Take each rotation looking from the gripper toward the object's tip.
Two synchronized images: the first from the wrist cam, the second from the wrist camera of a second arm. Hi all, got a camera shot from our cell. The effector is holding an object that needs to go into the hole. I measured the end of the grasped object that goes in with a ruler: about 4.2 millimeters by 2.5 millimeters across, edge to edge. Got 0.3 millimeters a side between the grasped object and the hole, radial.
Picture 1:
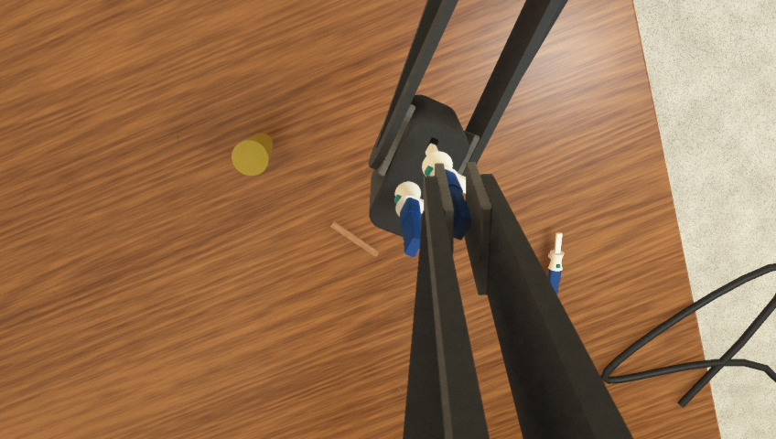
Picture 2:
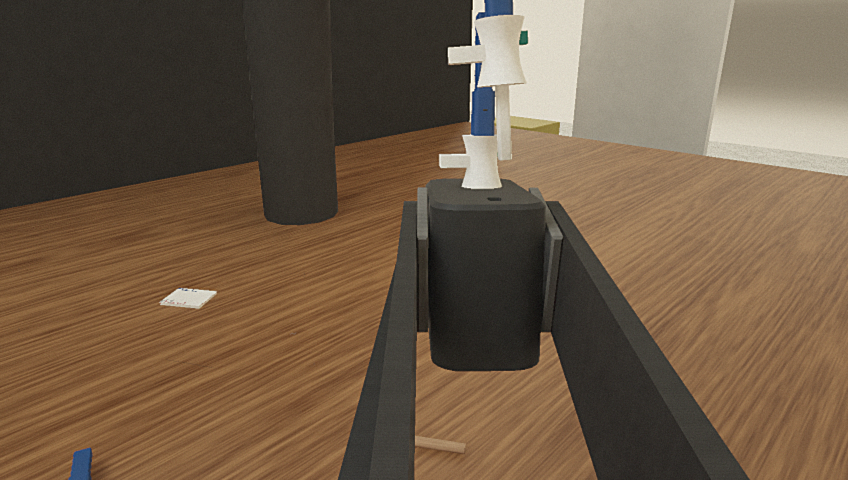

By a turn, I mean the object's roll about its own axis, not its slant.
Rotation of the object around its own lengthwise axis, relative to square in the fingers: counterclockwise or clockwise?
clockwise
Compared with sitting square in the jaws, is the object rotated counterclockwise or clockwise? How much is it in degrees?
30 deg clockwise
